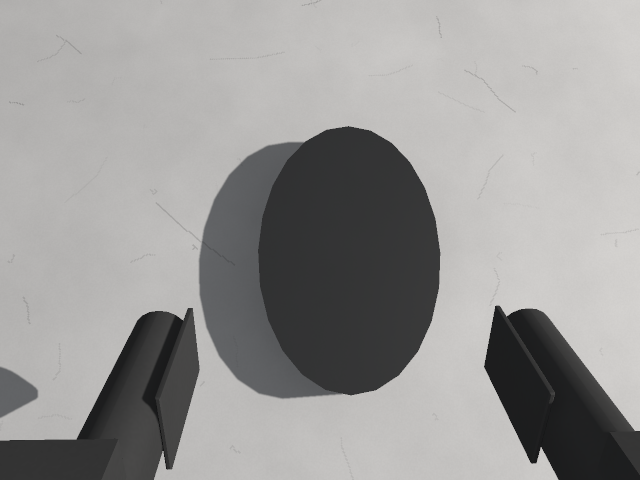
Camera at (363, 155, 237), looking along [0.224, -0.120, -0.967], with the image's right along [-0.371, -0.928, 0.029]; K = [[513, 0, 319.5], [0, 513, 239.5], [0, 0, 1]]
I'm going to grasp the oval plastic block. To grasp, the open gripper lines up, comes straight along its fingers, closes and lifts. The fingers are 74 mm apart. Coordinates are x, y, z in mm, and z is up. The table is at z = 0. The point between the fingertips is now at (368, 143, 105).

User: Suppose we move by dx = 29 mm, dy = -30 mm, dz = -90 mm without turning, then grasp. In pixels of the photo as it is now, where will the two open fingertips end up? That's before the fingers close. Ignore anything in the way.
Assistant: (282, 265) and (449, 265)

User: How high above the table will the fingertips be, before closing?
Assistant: 15 mm

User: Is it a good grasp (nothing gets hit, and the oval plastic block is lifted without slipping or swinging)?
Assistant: No.

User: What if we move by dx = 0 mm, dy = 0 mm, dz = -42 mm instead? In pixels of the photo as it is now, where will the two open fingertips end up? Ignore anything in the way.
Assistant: (222, 347) and (445, 345)

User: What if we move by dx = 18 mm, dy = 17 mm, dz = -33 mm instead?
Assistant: (148, 312) and (382, 311)

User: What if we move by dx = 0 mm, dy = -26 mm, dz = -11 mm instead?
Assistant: (295, 306) and (559, 304)

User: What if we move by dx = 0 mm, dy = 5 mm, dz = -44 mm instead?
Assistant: (209, 353) and (431, 351)

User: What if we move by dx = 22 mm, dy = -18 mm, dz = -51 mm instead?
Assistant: (253, 271) and (457, 270)

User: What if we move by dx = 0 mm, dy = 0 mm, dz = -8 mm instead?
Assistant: (202, 341) and (478, 339)
